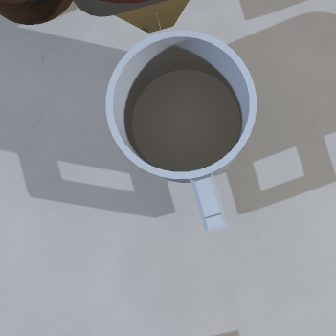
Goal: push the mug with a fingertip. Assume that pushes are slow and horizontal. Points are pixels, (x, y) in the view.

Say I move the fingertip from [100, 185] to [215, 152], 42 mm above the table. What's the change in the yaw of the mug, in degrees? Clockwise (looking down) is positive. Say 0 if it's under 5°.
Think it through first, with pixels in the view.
In the view, it goes mostly right.
The center of mass is at [187, 126].
The push's line passes below the center of mass.
Pushing right, below the center of mass, turns it counterclockwise.
Answer: -38
